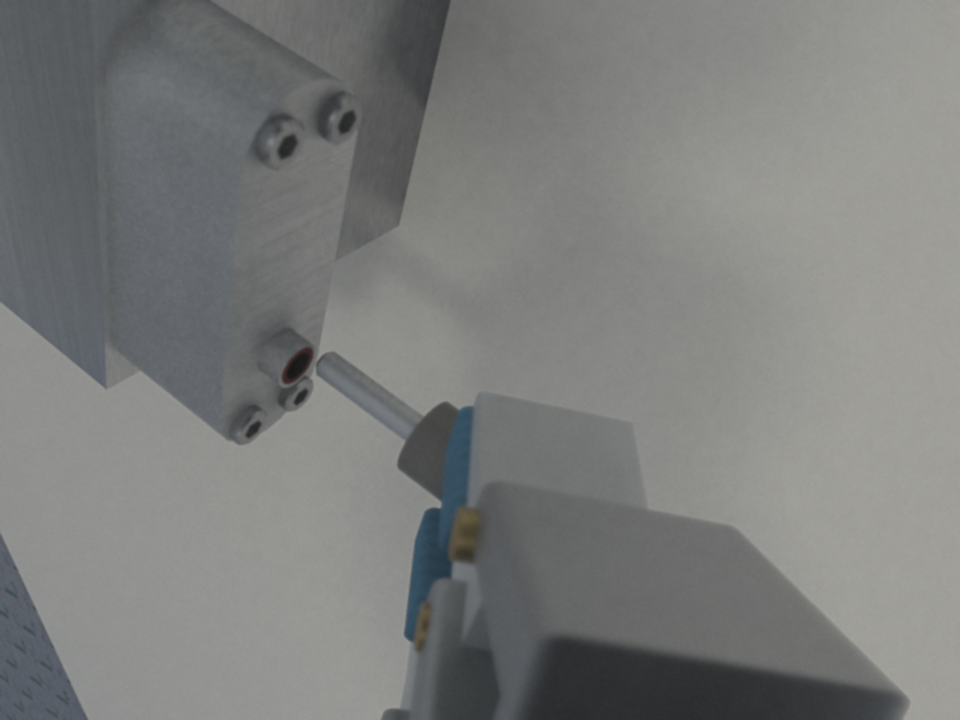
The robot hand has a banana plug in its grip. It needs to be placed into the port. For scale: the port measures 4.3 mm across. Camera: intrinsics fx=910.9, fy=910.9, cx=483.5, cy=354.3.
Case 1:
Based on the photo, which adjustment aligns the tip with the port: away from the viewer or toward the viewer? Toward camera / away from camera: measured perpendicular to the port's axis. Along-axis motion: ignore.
Toward

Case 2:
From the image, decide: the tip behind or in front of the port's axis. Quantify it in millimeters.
2 mm behind

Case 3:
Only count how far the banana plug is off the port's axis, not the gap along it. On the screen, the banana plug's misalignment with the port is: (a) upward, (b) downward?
(a) upward

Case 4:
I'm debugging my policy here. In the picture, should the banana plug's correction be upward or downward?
Downward

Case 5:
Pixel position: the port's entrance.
[297, 365]

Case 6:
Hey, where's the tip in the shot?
[322, 361]

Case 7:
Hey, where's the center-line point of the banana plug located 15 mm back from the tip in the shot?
[406, 423]

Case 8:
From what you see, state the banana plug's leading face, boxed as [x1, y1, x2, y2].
[315, 352, 329, 369]

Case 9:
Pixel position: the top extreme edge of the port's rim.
[307, 353]

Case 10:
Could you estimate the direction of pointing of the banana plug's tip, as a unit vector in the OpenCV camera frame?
[-0.79, -0.54, 0.29]

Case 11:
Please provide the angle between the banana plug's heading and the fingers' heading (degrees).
57

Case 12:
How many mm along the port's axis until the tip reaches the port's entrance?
2 mm

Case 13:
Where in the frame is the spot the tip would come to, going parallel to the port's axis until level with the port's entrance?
[313, 354]
